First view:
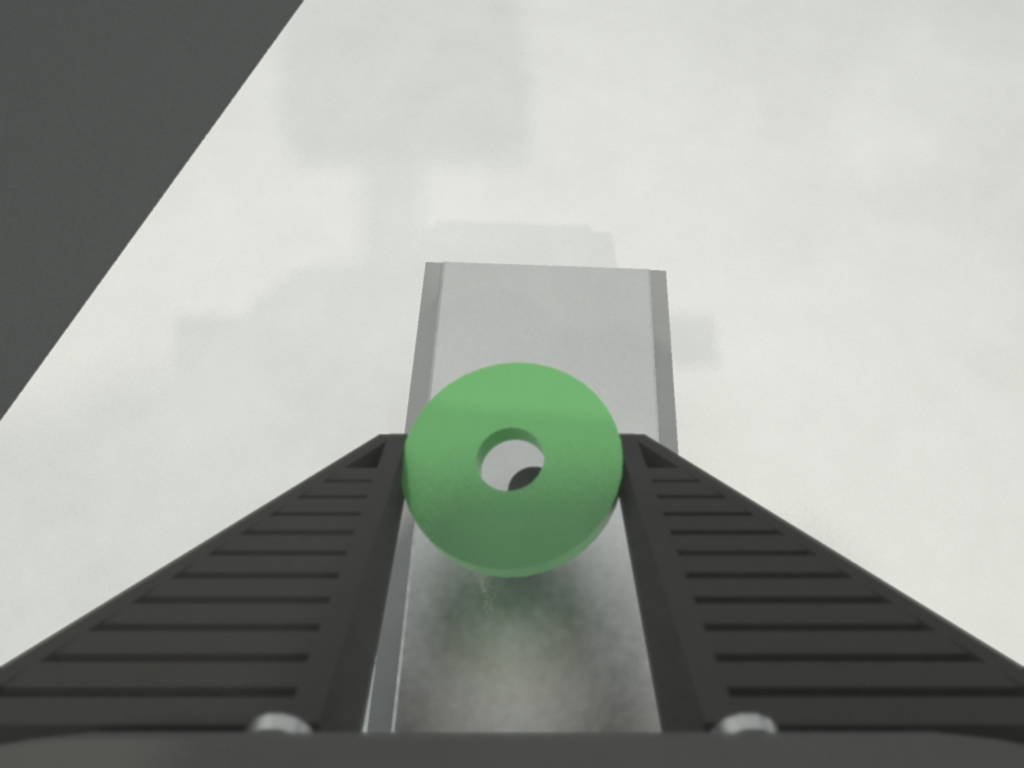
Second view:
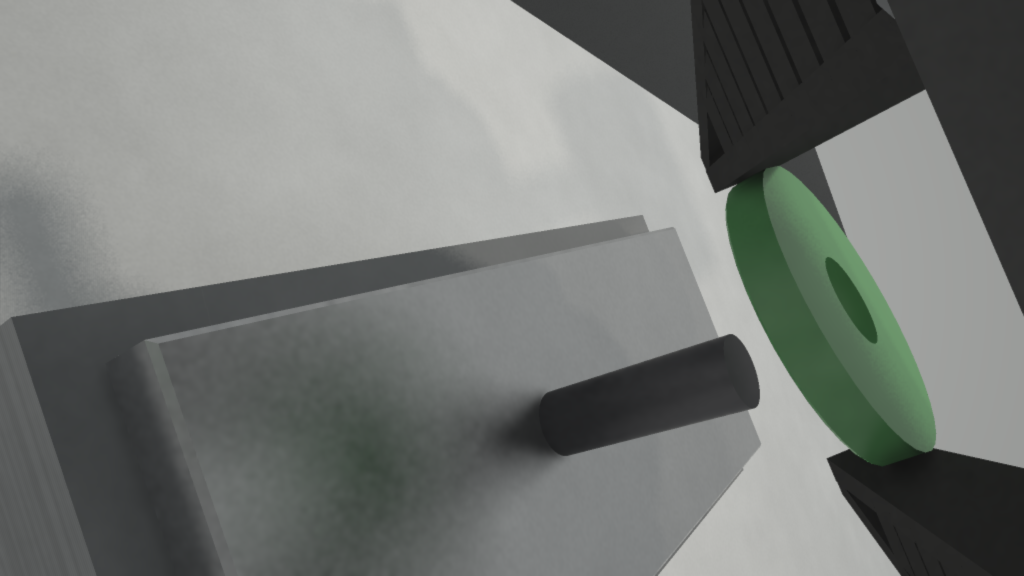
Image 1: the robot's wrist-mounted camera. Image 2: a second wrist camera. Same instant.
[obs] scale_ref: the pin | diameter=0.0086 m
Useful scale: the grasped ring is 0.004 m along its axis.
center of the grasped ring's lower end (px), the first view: (513, 470)
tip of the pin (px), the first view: (534, 491)
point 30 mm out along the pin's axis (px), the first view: (541, 405)
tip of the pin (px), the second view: (742, 370)
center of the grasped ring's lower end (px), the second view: (811, 317)
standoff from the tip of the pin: 9.2 mm
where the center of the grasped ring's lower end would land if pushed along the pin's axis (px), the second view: (730, 343)
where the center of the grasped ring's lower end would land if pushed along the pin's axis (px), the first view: (513, 491)

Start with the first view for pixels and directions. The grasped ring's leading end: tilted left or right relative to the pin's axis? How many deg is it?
right, 8°

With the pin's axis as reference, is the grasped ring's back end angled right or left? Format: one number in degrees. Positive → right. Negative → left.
-8

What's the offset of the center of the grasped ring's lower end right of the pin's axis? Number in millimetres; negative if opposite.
-3.3

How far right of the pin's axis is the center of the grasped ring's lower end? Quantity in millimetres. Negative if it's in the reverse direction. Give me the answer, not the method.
-3.3
